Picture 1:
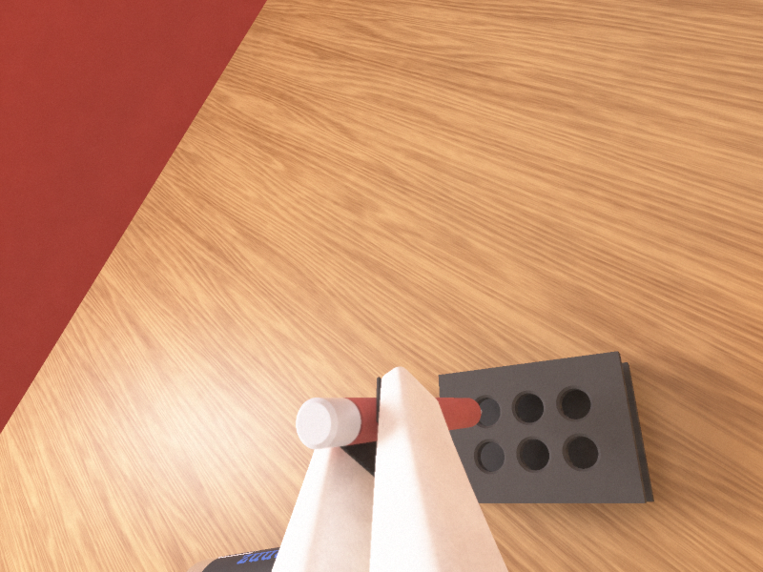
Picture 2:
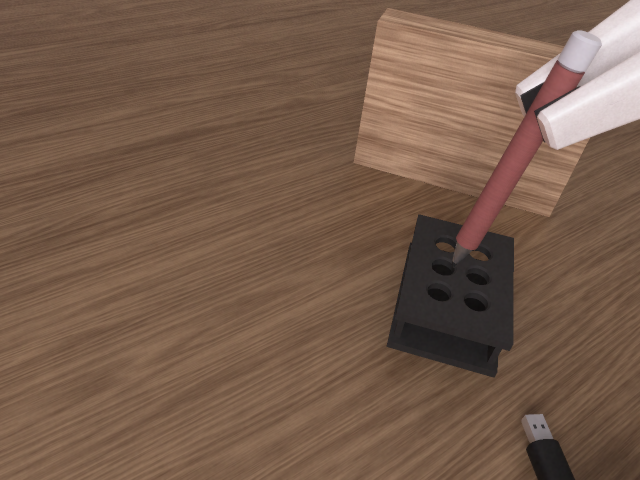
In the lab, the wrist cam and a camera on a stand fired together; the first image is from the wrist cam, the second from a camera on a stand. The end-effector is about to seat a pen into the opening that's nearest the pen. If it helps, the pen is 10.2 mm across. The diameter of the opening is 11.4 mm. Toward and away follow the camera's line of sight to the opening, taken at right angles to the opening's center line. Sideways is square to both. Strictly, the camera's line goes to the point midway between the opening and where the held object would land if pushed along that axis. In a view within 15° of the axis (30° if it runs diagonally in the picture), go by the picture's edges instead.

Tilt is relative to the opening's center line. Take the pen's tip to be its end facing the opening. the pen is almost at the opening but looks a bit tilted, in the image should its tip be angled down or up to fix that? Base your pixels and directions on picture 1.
its tip should be angled down.

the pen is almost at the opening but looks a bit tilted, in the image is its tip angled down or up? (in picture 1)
its tip is angled up.

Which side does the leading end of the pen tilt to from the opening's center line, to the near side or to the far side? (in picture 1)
far side

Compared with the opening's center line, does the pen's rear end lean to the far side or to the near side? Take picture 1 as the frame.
near side

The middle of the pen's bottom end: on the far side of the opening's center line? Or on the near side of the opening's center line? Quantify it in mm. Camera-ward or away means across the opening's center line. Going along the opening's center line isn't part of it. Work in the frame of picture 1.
near side, 4 mm
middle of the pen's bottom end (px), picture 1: [481, 411]
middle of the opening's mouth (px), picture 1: [486, 411]
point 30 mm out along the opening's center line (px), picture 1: [455, 401]
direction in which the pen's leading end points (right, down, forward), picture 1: [0.47, 0.18, 0.87]
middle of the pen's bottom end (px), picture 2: [451, 267]
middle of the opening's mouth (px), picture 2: [439, 290]
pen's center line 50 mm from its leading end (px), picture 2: [502, 181]
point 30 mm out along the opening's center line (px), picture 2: [457, 245]
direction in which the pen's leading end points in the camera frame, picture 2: [-0.24, 0.73, 0.64]
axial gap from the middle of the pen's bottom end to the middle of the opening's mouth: 13 mm
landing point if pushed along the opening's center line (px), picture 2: [444, 287]
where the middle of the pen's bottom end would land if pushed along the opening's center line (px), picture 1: [493, 415]
